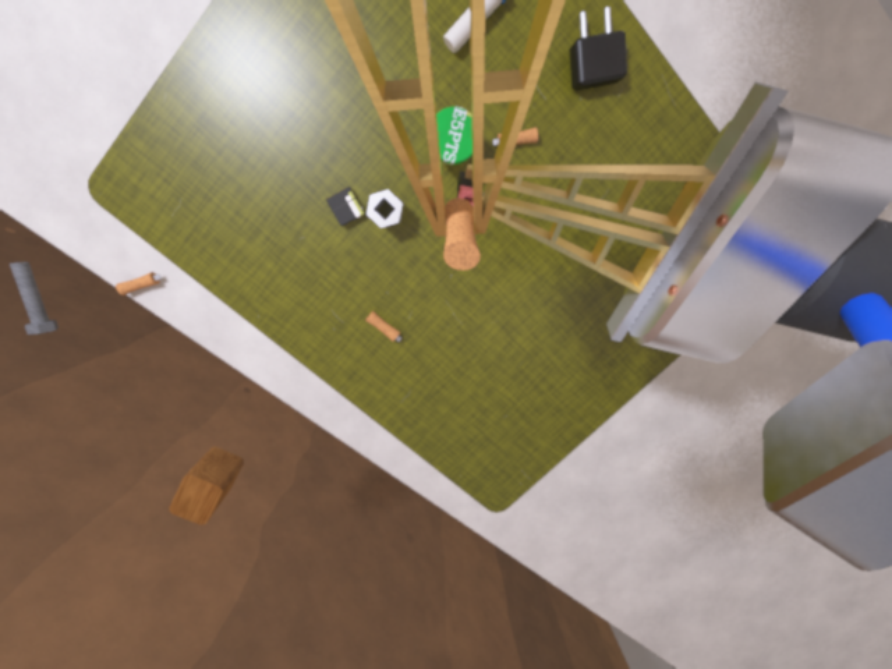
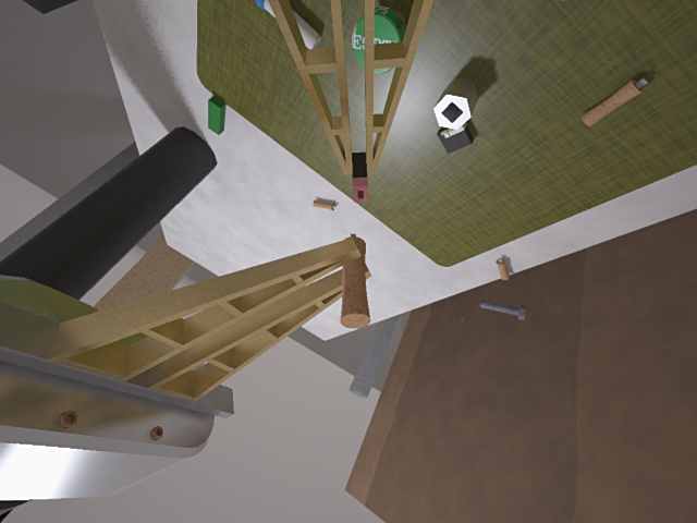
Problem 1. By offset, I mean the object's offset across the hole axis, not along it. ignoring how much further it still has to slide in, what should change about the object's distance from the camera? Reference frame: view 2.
make it closer

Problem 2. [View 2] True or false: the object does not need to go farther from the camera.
True

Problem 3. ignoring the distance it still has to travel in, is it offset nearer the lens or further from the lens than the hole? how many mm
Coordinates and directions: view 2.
further from the lens, 5.8 mm

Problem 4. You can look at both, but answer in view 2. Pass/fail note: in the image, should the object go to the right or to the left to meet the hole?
To the right

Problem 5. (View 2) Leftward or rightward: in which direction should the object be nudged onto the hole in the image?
Rightward
